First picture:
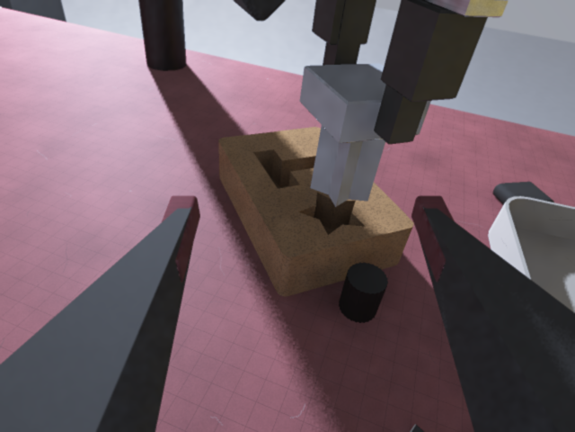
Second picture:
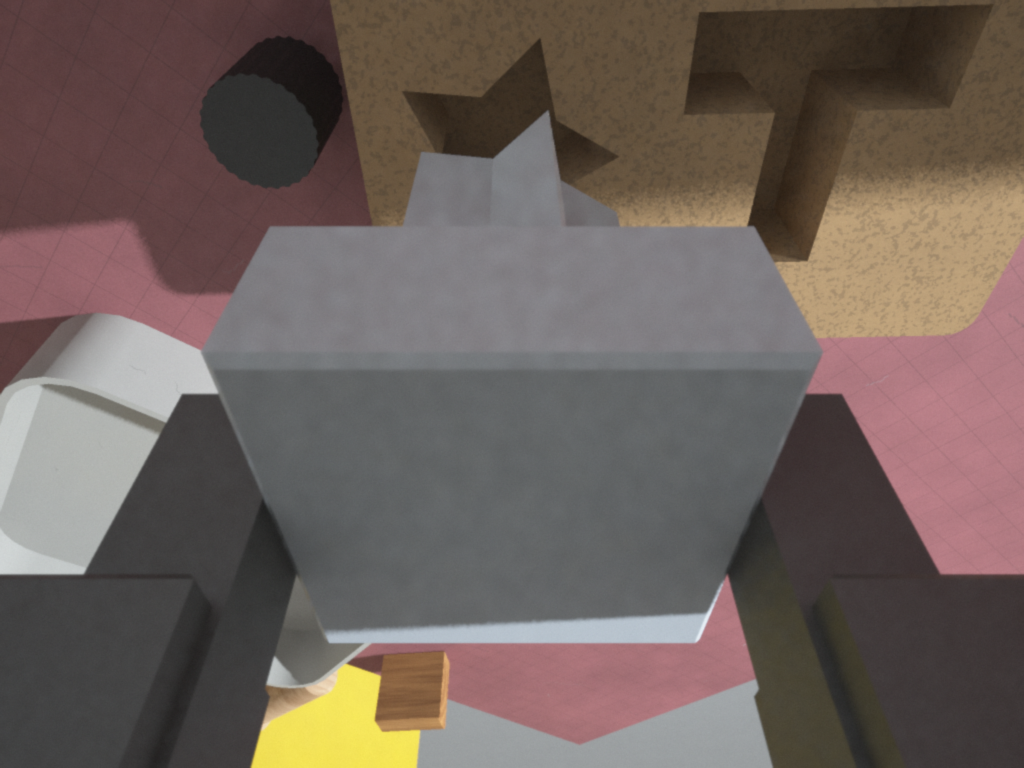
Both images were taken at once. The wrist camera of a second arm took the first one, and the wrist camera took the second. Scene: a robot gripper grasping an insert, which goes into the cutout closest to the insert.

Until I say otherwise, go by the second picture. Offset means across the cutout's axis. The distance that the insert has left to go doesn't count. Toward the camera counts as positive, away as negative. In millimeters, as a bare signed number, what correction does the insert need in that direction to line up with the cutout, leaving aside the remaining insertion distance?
3
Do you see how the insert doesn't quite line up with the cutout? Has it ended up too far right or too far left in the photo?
It's ended up too far right.
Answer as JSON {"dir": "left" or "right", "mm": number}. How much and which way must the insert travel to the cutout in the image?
{"dir": "left", "mm": 2}
